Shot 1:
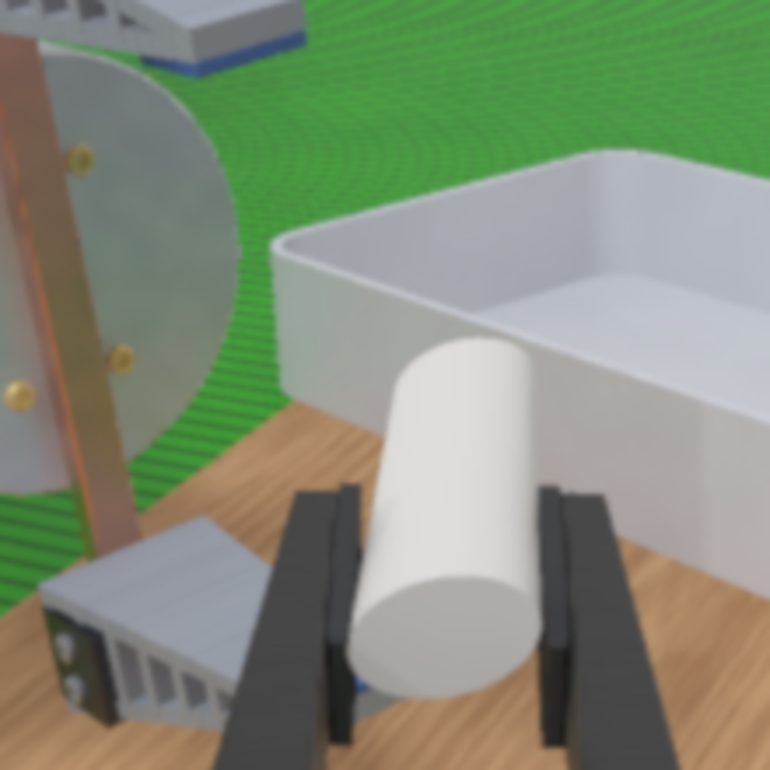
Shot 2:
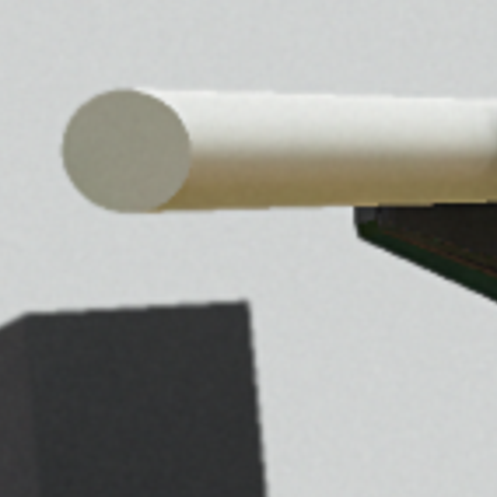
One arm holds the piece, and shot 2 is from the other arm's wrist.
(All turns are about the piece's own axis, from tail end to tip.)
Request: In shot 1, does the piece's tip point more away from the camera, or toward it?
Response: away
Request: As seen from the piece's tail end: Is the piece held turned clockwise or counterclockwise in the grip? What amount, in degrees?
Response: counterclockwise, 16°
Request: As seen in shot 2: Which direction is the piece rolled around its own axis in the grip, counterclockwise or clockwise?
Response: clockwise
